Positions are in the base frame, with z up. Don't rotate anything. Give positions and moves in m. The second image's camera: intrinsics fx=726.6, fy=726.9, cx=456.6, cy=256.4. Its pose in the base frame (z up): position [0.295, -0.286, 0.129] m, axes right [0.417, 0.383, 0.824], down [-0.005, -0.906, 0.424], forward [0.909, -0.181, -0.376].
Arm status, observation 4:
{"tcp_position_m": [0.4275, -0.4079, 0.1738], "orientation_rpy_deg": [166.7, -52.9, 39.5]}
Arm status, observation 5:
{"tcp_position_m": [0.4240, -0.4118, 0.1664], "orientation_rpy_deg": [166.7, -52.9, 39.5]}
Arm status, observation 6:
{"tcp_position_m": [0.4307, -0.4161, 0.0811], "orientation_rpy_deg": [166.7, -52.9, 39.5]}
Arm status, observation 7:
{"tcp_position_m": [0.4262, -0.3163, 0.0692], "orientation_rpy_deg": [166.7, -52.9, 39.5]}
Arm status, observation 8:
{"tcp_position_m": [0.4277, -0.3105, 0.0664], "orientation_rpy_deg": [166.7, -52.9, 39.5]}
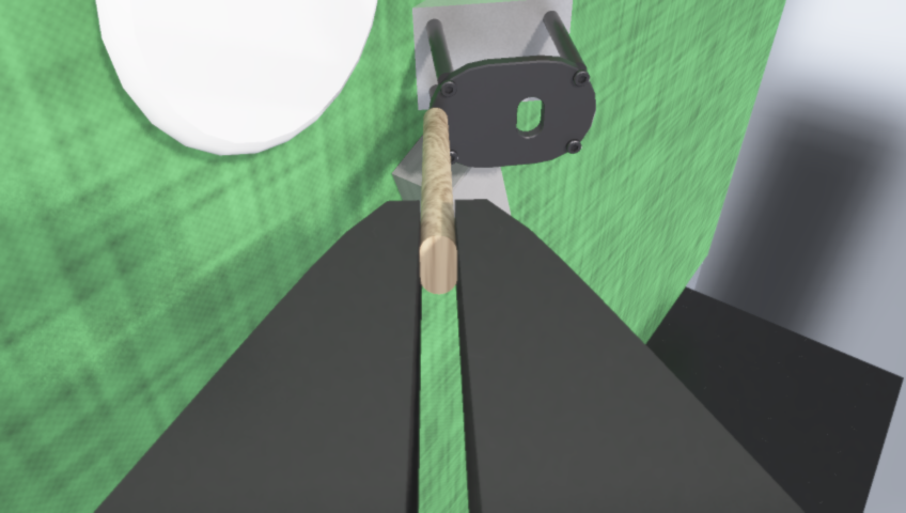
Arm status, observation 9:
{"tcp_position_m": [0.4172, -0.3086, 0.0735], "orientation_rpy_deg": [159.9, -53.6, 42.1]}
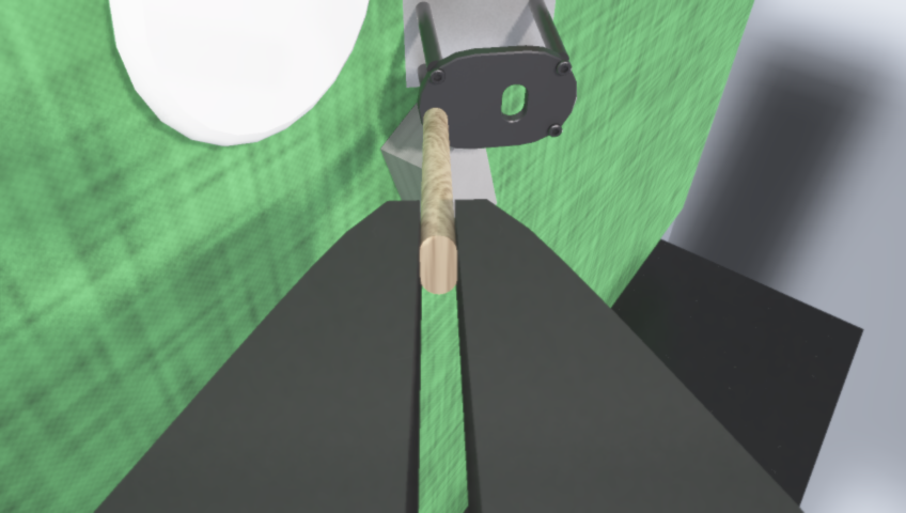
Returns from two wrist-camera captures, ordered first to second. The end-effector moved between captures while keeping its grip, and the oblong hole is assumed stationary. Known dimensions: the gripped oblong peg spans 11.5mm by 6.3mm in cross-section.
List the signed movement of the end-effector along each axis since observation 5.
[-0.0068, 0.1032, -0.0929]

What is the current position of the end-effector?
[0.4172, -0.3086, 0.0735]

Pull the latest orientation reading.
[159.9, -53.6, 42.1]

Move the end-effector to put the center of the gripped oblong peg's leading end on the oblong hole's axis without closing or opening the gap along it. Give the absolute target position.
[0.4330, -0.3015, 0.0917]

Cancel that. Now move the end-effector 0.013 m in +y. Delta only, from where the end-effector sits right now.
[0.0000, 0.0130, 0.0000]
